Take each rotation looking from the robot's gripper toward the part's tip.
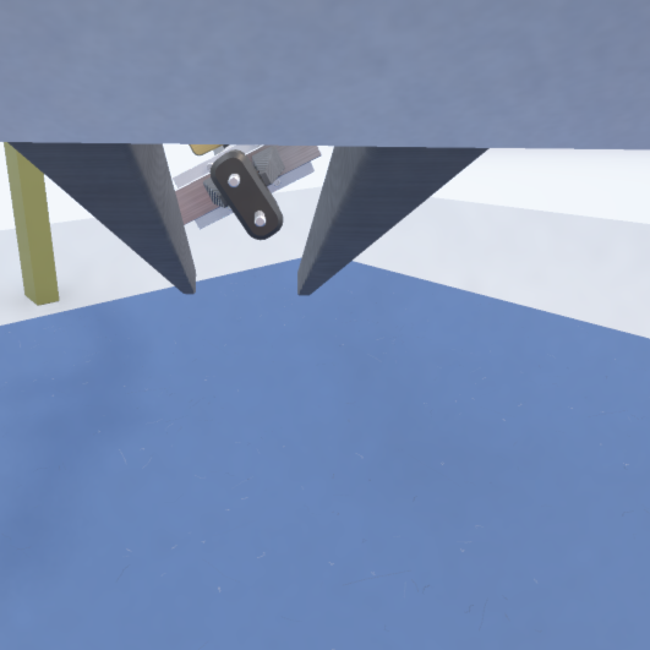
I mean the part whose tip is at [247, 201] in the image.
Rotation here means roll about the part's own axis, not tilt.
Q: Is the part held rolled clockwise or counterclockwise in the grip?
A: clockwise
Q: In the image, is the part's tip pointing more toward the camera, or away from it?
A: toward
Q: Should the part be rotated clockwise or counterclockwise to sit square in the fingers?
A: counterclockwise
